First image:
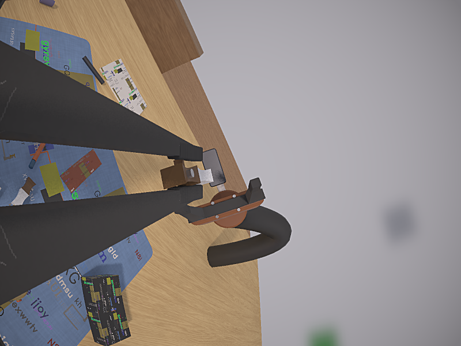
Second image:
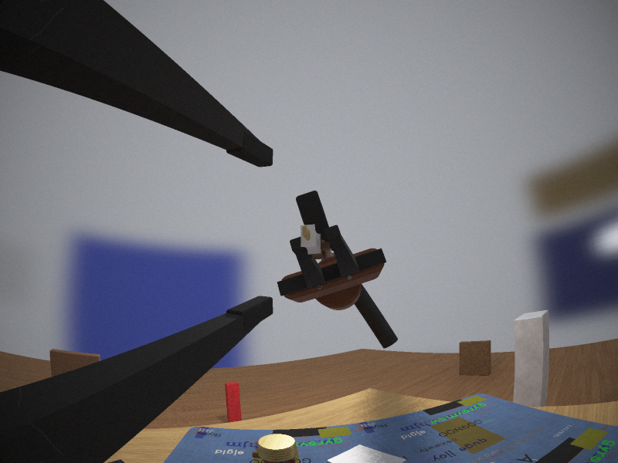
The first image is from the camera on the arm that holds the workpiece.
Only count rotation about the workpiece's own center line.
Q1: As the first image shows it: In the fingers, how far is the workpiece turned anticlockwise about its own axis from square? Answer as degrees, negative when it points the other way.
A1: 14.7
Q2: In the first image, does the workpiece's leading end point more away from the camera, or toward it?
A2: Away
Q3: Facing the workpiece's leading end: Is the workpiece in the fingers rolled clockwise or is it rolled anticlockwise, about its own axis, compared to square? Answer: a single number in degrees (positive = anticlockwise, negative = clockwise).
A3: -14.7
